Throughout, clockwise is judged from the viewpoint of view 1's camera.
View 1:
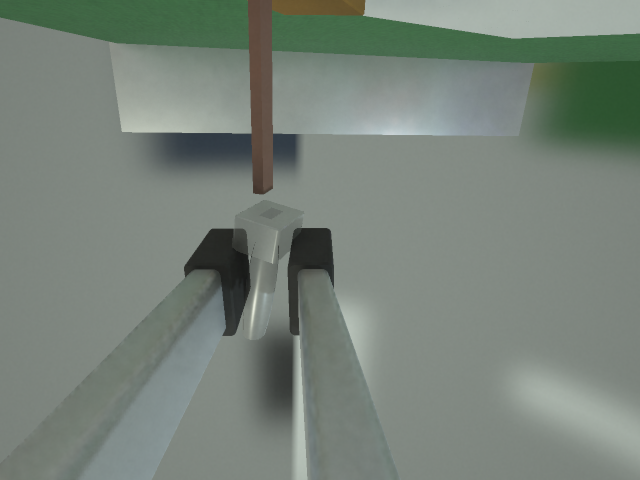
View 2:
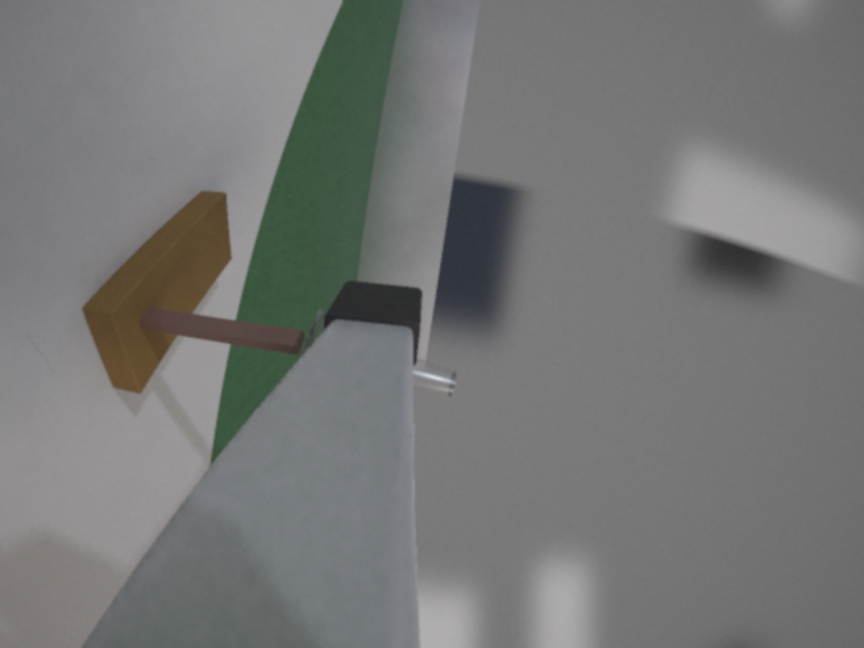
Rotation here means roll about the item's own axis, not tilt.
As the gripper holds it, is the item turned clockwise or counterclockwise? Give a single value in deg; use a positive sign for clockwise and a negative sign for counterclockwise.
20

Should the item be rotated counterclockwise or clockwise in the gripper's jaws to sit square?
Counterclockwise
